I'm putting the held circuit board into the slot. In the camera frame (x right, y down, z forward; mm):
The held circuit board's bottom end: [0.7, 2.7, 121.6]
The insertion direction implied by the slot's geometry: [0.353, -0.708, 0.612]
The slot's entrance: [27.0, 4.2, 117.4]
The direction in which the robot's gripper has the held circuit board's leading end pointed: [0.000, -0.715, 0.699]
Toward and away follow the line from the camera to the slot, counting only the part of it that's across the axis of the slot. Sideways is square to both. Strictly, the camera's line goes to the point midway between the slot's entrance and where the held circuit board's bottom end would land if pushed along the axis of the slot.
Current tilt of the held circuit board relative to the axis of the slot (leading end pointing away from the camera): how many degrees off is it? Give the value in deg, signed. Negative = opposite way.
7

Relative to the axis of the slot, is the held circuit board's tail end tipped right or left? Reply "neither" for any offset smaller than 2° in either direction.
Right

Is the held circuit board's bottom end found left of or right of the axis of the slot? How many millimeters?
25.3 mm left

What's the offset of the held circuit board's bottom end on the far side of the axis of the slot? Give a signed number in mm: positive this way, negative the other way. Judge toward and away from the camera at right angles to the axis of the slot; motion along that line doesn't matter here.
5.9
